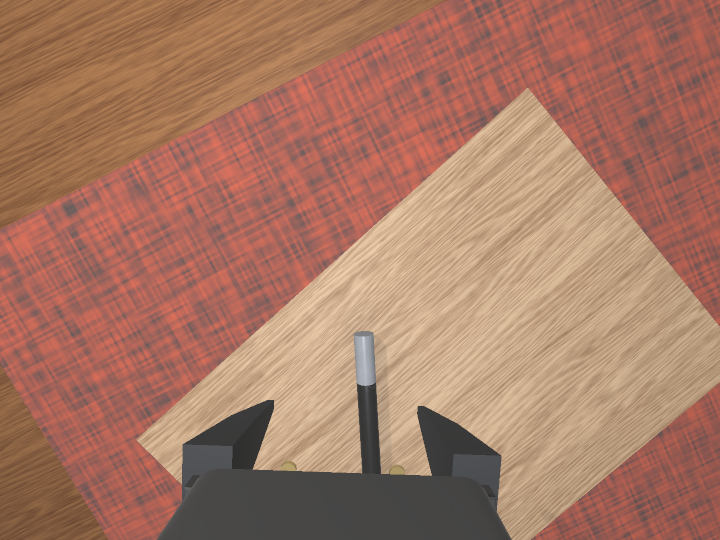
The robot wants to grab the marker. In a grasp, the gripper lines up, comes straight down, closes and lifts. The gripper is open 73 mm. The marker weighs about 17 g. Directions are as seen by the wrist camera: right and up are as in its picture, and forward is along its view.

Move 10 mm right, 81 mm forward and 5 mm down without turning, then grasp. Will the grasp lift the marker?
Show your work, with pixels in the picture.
Open fingertips: (317, 364) and (410, 368)
Their height above the table: 21 mm
Way in: clear.
Between the pads: nothing. They close 5 mm short of it.
Answer: No

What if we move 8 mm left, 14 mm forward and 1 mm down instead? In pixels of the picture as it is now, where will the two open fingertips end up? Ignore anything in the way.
(266, 395) and (398, 400)

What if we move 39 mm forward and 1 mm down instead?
(291, 378) and (405, 383)

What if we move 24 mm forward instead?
(285, 386) and (409, 391)

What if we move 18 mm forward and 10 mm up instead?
(283, 373) and (411, 378)

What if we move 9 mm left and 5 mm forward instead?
(260, 399) and (399, 404)

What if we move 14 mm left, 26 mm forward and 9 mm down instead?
(263, 399) and (386, 404)

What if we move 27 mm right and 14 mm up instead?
(328, 377) and (470, 383)

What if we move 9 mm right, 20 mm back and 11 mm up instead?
(281, 399) and (445, 406)
